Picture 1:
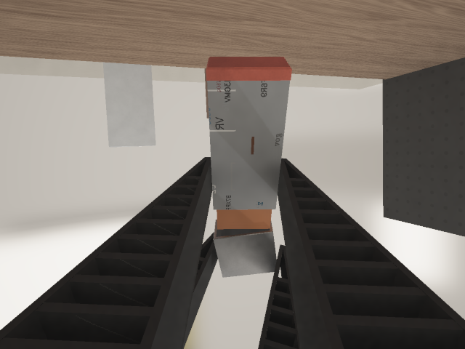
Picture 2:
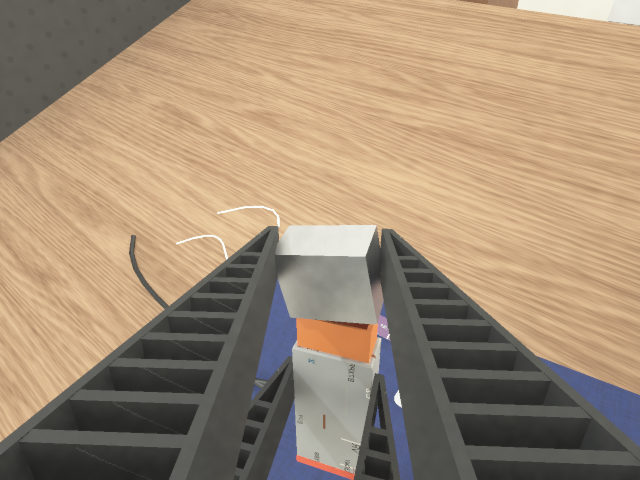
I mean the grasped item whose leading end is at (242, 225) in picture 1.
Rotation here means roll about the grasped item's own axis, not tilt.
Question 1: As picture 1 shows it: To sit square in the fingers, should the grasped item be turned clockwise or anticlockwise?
Clockwise
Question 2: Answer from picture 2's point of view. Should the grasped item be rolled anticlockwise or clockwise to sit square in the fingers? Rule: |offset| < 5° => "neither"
Anticlockwise
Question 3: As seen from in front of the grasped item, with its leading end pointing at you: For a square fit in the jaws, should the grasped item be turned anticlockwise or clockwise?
Clockwise
